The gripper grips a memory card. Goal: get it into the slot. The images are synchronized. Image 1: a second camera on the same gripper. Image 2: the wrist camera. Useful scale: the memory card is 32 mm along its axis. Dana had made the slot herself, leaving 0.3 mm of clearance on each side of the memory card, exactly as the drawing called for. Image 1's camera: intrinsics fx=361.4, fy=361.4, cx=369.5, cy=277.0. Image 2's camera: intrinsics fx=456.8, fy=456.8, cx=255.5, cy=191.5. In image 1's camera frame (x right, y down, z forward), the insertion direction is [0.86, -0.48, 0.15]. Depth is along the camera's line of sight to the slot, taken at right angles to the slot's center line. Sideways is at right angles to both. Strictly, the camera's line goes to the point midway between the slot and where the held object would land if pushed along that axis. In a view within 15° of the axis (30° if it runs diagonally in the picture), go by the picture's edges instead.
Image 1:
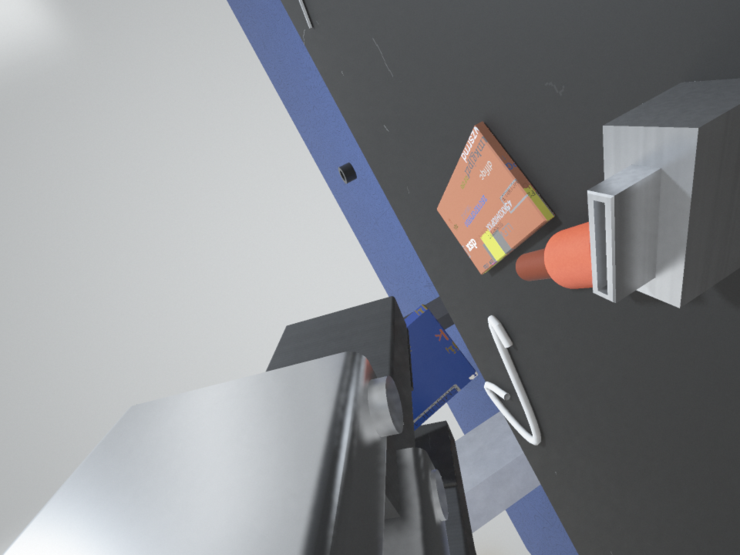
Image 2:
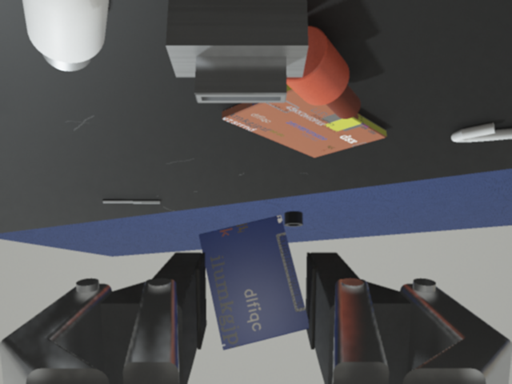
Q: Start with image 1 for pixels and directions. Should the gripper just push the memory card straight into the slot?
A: Not yet. Tilt the memory card's tail end 9.4° toward the top of the picture and 9.9° to the near side, pivoting on its leading end. Then slide it straight in.
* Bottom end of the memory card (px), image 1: (452, 341)
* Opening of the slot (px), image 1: (600, 250)
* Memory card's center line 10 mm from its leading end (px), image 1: (416, 373)
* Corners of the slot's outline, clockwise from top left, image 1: (593, 200), (604, 202), (607, 295), (597, 290)
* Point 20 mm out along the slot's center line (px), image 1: (529, 294)
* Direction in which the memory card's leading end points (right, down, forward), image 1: [0.76, -0.65, 0.03]
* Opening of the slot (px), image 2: (241, 98)
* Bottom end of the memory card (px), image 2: (240, 225)
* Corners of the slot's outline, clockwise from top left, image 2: (200, 96), (280, 96), (280, 100), (201, 100)
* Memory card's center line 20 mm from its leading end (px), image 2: (256, 294)
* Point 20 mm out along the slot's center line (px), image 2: (240, 159)
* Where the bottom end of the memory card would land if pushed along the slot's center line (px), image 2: (241, 98)
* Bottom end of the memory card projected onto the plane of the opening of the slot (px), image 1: (600, 250)
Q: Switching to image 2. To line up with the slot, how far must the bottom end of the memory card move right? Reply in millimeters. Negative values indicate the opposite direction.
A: 0
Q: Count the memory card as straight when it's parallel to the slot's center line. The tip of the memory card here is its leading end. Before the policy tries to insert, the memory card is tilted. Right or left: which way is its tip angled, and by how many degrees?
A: Left, 13.6 degrees
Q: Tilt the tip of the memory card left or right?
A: Right
